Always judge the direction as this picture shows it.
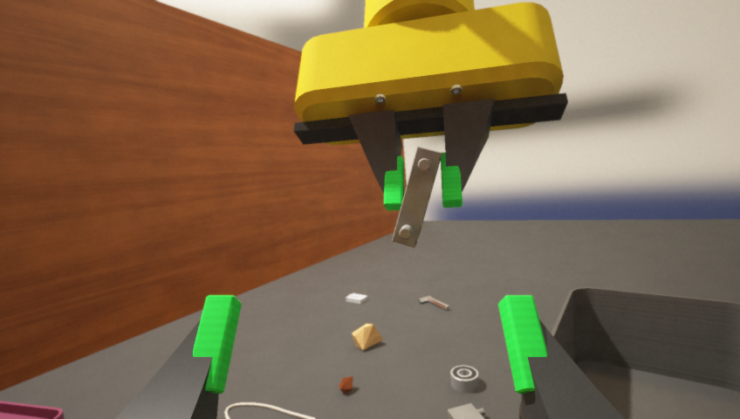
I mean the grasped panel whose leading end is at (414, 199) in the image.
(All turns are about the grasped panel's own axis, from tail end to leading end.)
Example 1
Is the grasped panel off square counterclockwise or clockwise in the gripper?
Clockwise
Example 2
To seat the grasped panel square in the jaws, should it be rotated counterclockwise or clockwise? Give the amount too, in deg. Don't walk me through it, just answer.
19° counterclockwise
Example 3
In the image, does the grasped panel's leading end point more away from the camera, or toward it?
Toward
